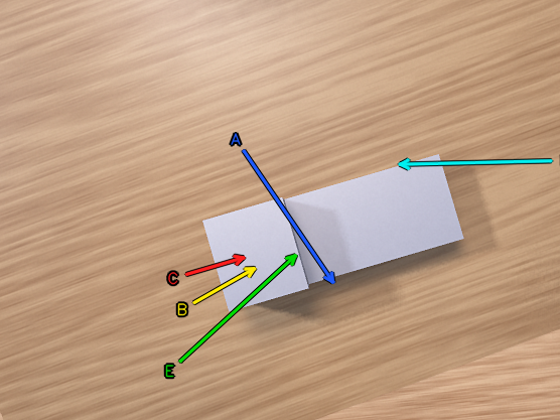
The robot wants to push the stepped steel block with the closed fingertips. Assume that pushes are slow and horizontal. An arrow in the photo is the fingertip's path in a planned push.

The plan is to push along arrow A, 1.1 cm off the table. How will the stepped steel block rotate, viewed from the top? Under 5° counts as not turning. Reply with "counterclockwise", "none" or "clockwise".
counterclockwise
